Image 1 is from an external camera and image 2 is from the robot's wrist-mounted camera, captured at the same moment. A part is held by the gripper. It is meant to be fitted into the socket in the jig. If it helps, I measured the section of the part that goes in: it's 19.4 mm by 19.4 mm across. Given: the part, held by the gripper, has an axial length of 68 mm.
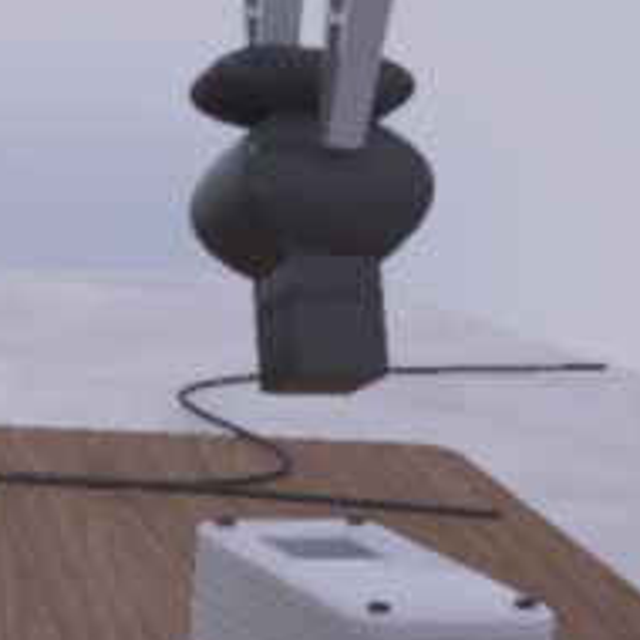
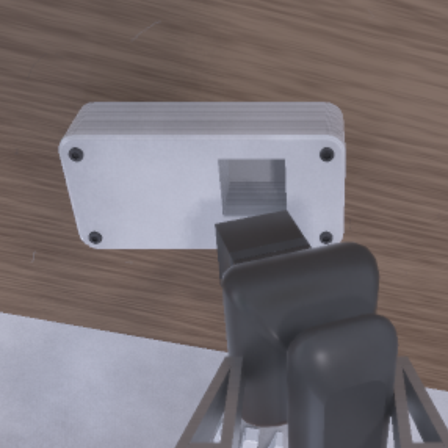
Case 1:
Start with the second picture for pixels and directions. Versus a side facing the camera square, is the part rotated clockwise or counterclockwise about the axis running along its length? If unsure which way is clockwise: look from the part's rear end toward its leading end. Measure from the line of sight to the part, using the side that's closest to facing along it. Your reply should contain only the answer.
Clockwise

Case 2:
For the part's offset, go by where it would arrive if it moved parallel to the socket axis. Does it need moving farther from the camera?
Yes.

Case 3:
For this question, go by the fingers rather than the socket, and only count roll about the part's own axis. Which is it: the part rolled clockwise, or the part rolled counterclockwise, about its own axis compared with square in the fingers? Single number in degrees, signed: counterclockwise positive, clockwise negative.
-0.7

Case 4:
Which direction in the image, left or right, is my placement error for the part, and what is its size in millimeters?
Right, 1.7 mm

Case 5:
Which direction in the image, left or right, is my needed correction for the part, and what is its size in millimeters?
Left, 1.7 mm

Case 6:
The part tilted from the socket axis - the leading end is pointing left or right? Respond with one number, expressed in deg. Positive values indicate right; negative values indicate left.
-21.0

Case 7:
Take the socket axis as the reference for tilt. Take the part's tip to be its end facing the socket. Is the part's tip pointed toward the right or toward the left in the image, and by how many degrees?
Toward the left, 21.0°

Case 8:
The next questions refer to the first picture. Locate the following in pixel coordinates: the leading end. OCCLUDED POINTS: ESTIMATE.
[324, 385]

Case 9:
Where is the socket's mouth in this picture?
[321, 548]

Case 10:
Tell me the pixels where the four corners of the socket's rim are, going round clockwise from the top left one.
[255, 538], [346, 536], [389, 558], [295, 560]

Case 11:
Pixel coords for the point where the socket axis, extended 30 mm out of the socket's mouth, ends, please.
[332, 395]

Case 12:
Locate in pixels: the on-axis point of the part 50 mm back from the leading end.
[306, 140]

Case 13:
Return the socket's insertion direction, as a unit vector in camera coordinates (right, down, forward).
[-0.06, 1.00, 0.06]

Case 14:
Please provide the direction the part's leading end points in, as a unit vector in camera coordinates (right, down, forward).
[0.06, 0.96, -0.28]

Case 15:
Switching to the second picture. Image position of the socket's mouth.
[253, 188]

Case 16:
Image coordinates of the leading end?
[251, 246]

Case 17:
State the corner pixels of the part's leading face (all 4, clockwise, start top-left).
[215, 223], [284, 210], [285, 266], [220, 280]

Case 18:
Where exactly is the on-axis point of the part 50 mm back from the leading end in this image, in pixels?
[320, 371]

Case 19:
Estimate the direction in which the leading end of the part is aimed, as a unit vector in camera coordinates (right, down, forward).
[-0.36, -0.59, 0.72]

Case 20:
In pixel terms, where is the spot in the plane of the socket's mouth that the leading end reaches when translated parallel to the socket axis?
[259, 186]

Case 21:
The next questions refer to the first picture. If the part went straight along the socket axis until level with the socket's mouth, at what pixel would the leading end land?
[313, 546]

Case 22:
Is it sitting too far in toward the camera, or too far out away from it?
Too far out away from it

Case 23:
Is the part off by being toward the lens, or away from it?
Away from the lens, 1.3 mm.
